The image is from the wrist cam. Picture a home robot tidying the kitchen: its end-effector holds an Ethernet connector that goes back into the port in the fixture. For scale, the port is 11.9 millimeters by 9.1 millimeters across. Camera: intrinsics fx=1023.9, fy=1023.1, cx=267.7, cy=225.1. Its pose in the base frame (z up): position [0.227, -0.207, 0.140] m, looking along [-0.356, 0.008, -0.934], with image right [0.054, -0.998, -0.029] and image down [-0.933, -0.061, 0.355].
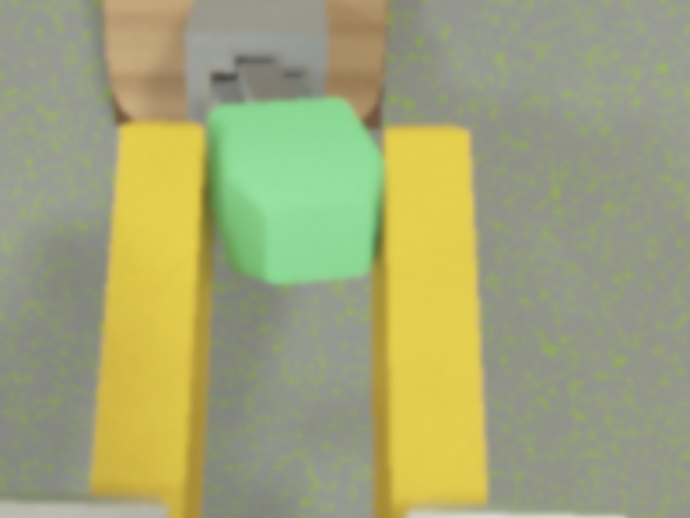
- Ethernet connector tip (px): (256, 102)
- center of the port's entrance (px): (256, 97)
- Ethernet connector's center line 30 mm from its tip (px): (305, 213)
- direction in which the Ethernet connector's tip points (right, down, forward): [-0.18, -0.48, 0.86]
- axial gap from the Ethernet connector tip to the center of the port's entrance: 3 mm
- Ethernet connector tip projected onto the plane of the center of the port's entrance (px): (258, 92)
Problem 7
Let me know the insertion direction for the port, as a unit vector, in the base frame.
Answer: [0.17, 0.01, -0.99]
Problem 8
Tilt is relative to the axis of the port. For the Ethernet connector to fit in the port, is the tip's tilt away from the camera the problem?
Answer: Yes
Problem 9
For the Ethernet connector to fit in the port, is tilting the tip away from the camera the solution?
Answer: No
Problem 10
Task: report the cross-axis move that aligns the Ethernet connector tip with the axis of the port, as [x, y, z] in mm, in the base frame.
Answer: [-0.7, 0.2, -0.1]
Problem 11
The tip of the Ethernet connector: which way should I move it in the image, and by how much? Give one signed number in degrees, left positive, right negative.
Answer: -12°
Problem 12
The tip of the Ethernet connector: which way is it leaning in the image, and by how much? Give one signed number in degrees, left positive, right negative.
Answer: 12°
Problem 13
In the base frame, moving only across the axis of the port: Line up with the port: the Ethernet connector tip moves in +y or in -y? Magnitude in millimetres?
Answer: 0 mm
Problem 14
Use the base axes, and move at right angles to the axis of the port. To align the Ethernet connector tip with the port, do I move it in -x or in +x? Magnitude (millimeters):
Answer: -x, 1 mm
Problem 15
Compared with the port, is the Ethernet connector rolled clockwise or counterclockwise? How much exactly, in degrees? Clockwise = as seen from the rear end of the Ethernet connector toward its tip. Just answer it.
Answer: 0°
